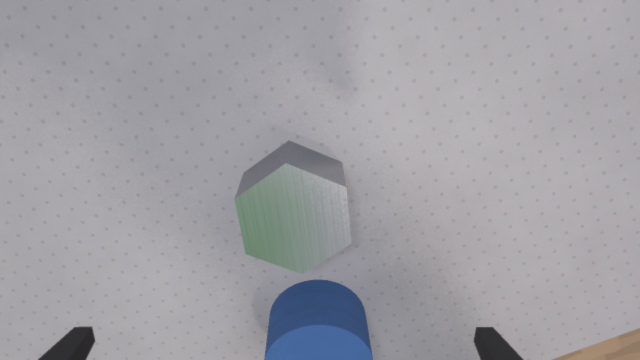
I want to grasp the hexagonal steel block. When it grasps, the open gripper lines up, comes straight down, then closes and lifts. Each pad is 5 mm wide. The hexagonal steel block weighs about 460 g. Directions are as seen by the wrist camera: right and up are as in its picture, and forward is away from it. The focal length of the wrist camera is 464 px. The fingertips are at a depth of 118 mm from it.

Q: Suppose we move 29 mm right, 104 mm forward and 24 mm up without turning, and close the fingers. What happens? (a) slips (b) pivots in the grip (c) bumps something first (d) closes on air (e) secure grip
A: c

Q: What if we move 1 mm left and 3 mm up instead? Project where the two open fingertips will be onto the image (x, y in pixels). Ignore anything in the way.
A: (90, 323) and (471, 324)

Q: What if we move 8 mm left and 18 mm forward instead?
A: (97, 313) and (428, 313)

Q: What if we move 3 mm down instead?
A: (93, 344) and (474, 344)
